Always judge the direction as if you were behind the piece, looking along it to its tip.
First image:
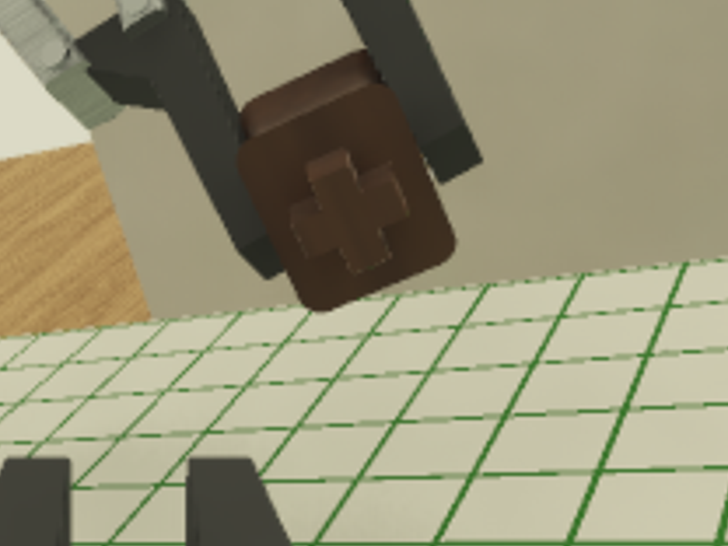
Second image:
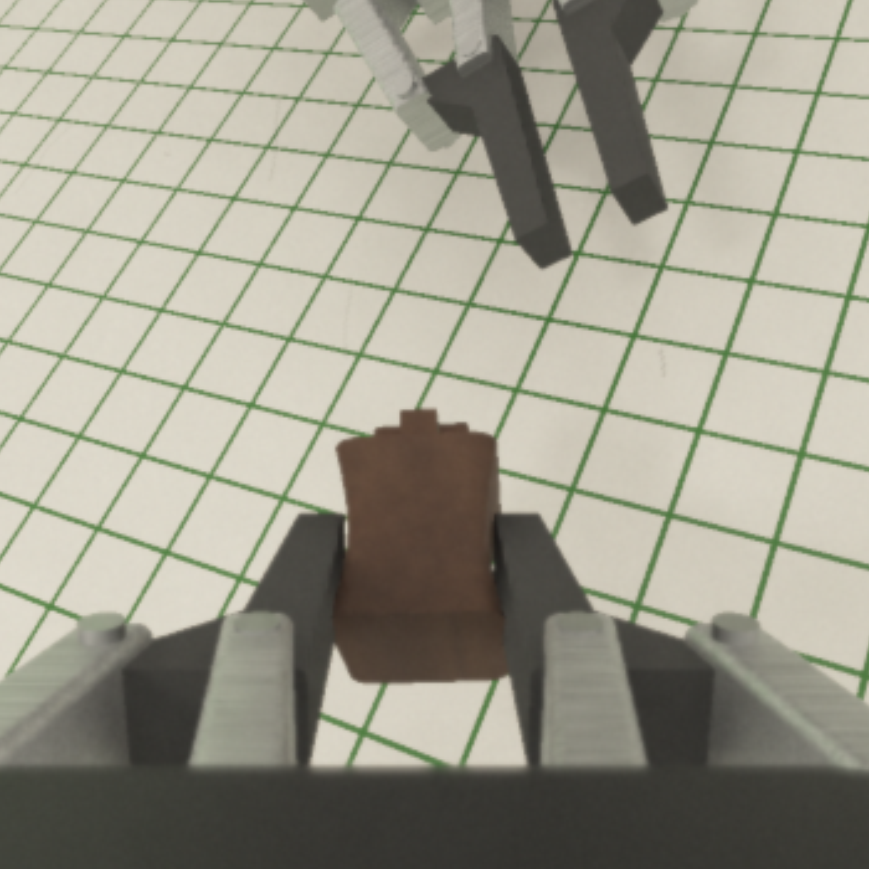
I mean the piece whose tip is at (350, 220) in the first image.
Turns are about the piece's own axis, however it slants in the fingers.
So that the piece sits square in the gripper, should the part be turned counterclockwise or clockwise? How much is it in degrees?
Clockwise, 6°
